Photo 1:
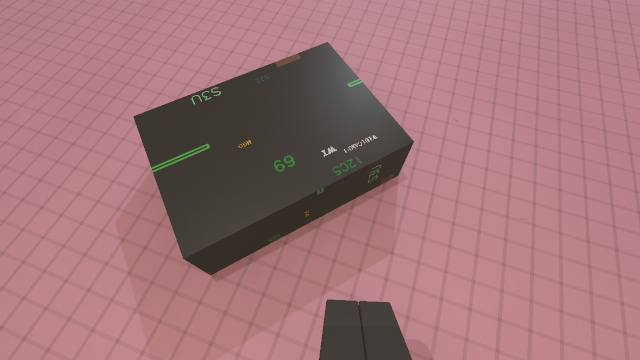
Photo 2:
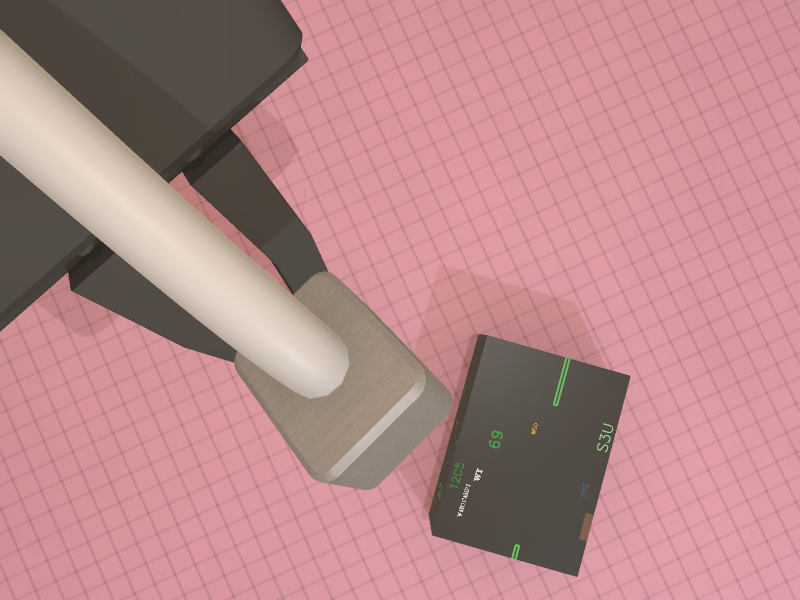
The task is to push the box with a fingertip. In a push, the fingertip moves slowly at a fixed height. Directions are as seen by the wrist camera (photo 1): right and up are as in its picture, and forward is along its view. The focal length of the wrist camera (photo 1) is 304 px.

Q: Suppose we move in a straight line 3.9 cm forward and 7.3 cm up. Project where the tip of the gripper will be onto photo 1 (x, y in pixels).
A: (346, 113)

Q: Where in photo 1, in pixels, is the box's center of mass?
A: (274, 147)

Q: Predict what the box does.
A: It slides, and turns counterclockwise by about 40° (seen from above).
